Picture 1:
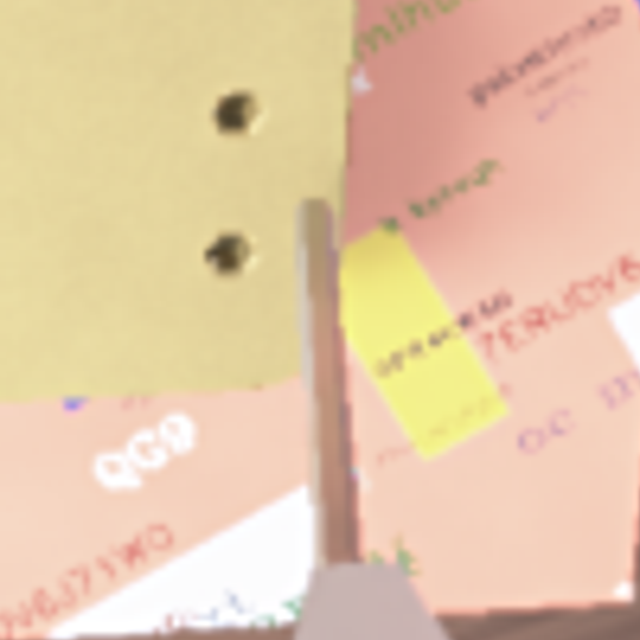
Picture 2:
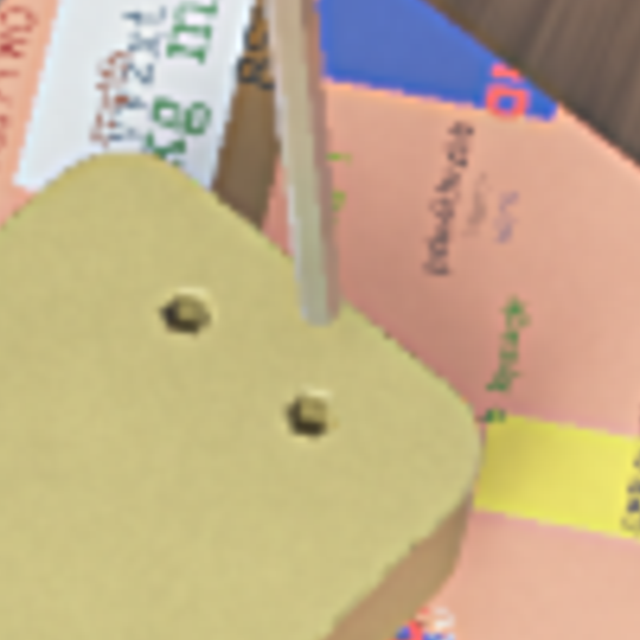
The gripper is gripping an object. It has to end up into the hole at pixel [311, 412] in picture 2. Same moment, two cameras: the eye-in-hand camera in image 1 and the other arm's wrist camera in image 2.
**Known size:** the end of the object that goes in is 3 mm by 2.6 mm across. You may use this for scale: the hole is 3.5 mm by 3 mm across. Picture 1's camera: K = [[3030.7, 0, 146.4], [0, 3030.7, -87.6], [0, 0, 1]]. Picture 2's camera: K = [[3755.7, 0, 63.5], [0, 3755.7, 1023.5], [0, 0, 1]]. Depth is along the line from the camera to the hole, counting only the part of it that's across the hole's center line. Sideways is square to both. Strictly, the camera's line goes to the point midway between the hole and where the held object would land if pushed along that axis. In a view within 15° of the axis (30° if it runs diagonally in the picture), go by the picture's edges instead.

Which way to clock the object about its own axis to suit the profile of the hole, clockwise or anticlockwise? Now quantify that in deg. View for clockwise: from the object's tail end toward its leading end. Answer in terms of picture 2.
Hard to tell from this view: somewhere between 12° clockwise and 25° anticlockwise. A closer look or another angle would help.
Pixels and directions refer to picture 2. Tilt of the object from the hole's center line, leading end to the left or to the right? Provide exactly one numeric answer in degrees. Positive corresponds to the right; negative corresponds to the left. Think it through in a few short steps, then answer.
Leading end at [320, 308]
30 mm back along its center line: [301, 102]
If it were straight, that would be at [359, 47]
The difference has a component of 49.7 px to the left
At about 16.55 px/mm, that's 49.7 / 16.55 = 3.0 mm
Its tail end leans asin(3.0 / 30) = 6° that way, so its leading end points to the right
Final answer: +6
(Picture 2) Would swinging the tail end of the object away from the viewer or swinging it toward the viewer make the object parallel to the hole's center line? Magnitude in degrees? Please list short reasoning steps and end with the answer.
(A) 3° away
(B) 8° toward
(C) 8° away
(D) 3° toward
Leading end at [320, 308]
30 mm back along its center line: [301, 102]
If it were straight, that would be at [359, 47]
The difference has a component of 58.8 px toward the viewer
At about 14.02 px/mm, that's 58.8 / 14.02 = 4.2 mm
Its tail end leans asin(4.2 / 30) = 8° that way, so its leading end points away from the viewer
Final answer: C
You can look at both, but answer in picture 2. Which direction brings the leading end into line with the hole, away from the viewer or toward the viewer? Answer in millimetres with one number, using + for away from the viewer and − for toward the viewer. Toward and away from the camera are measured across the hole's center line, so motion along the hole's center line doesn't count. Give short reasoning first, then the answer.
Picture 2: leading end at [320, 308], hole at [311, 412]
Picture 1: leading end at [313, 212], hole at [232, 254]
Let g be the gap along the axis, d the offset away from picture 2's camera, and s the offset to the right in picture 2
s ≈ -0.4 mm
In picture 2 it looks 7.0 mm out along the axis: 0.5 g + 0.87 d = 7.0
In picture 1 it looks -0.7 mm out along the axis: 0.5 g - 0.2 d + 0.84 s = -0.7
Solving: g = 2.0 mm, d = 6.9 mm
Final answer: -6.9
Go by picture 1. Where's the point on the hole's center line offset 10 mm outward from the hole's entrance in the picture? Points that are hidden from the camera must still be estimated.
[257, 321]
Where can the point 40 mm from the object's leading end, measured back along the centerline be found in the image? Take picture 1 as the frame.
[334, 512]
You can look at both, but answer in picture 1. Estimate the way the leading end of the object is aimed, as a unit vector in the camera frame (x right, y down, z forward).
[0.02, -0.36, 0.93]
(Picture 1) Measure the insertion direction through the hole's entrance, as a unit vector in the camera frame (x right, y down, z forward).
[-0.15, -0.37, 0.92]
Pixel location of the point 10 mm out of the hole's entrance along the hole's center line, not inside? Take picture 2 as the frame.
[323, 336]
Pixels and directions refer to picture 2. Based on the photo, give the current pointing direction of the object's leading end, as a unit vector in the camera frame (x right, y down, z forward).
[0.11, 0.23, 0.97]
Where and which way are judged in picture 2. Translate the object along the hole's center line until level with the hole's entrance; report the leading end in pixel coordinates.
[318, 324]
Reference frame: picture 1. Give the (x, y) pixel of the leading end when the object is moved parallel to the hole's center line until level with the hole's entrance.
[307, 199]
